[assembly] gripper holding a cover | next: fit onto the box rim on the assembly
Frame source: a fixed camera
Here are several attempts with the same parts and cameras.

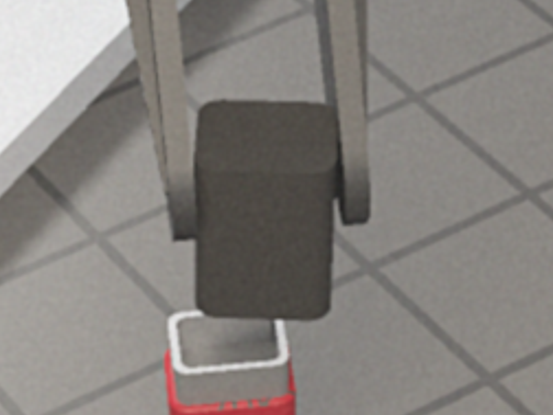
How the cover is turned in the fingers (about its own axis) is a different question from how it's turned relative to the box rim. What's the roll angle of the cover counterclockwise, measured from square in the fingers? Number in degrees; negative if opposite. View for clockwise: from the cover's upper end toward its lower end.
-9
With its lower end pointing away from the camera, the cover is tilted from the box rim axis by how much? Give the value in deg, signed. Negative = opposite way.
0
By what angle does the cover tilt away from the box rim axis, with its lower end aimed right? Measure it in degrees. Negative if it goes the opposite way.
-2
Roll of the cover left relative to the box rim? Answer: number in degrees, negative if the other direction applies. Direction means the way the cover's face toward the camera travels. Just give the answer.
9
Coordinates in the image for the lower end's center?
[264, 284]
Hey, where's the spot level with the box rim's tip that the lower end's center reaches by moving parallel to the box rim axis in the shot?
[265, 335]
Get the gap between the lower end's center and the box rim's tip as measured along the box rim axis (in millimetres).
12

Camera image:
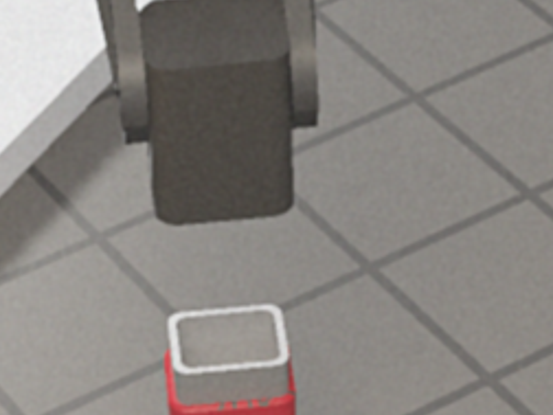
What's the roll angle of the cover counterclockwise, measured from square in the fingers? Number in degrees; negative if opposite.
0
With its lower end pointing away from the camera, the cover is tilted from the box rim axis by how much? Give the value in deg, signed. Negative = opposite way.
0
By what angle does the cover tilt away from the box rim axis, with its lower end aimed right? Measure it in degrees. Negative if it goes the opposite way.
0
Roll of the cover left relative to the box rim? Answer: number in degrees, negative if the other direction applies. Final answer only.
0
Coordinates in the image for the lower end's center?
[220, 186]
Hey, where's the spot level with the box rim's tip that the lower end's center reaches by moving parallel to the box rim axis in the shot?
[227, 338]
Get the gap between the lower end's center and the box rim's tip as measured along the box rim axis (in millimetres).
36
